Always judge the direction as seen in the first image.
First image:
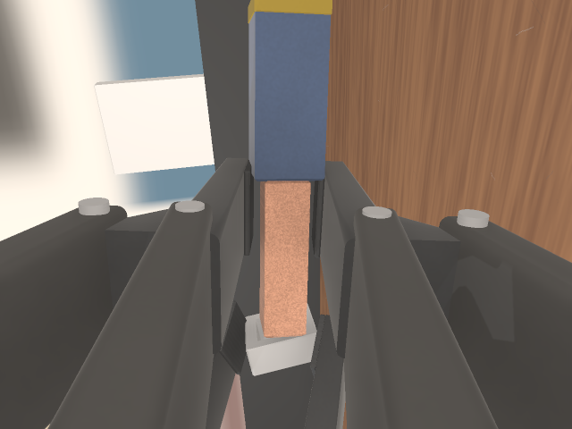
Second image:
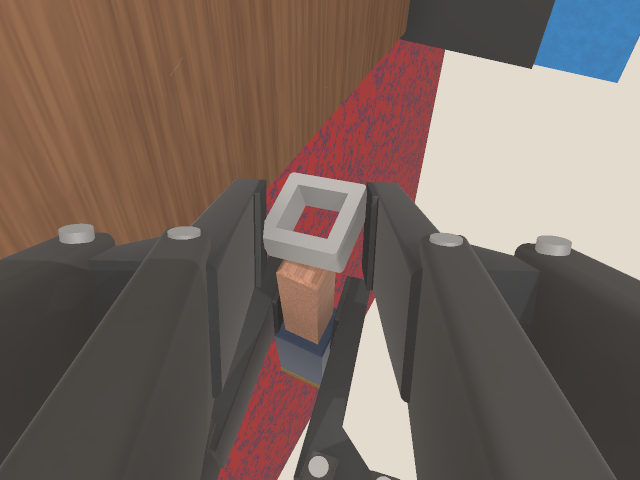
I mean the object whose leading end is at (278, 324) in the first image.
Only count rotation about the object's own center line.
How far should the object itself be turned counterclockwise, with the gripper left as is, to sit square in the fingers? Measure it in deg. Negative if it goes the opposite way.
-22
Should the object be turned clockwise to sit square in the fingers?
Yes
